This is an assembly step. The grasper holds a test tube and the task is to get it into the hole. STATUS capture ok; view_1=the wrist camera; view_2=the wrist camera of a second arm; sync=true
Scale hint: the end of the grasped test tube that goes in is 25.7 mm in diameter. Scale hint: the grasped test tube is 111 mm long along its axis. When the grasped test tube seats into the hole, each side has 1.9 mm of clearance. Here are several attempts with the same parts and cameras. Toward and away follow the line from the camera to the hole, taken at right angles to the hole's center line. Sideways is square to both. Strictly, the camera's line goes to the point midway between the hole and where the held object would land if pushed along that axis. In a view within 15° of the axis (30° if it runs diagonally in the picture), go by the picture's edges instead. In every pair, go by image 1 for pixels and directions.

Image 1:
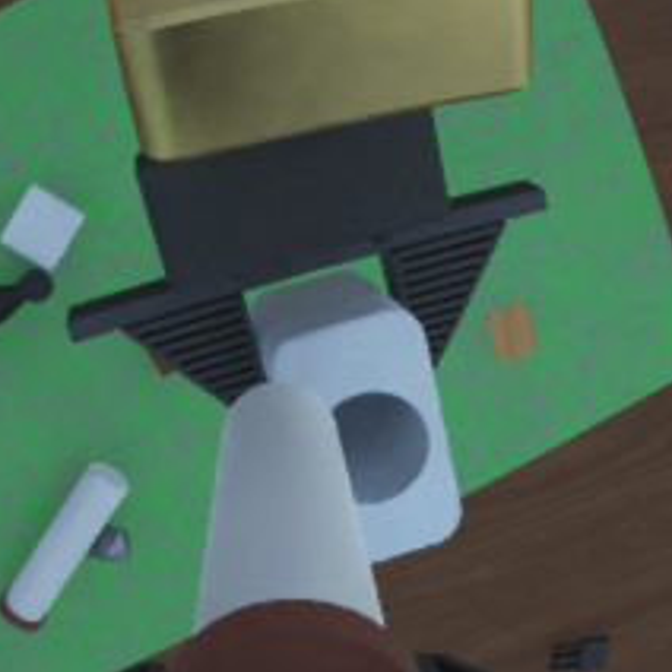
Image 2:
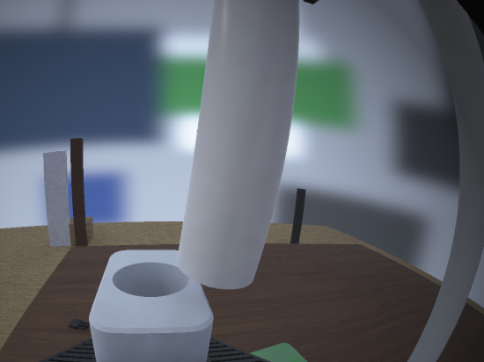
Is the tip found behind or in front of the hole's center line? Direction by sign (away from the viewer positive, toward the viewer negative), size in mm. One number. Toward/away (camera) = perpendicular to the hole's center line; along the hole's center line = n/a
-17.8

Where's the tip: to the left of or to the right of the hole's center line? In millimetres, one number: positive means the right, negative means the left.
-17.6

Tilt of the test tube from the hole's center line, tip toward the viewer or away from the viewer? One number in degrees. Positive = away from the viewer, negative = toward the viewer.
+5

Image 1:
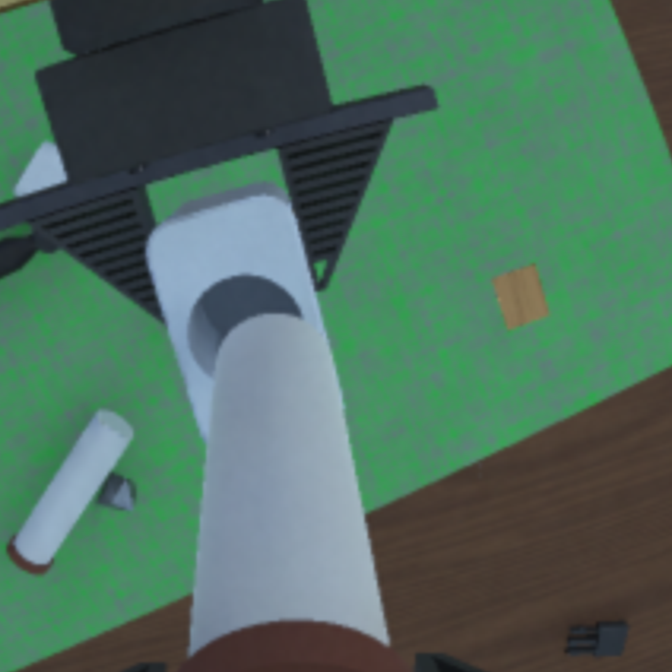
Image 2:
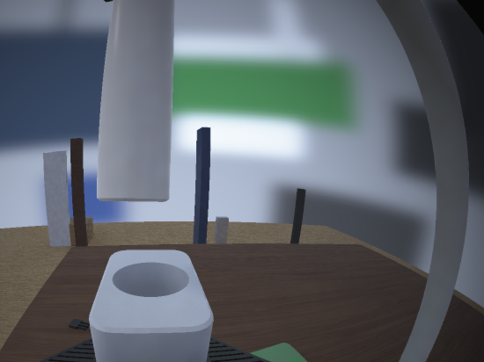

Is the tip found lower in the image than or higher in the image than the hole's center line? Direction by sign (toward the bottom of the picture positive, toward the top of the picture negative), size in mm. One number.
+0.9

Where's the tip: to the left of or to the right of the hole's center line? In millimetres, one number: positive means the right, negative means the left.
+6.8

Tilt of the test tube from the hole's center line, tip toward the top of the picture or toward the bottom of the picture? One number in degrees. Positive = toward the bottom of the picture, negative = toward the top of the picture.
-8
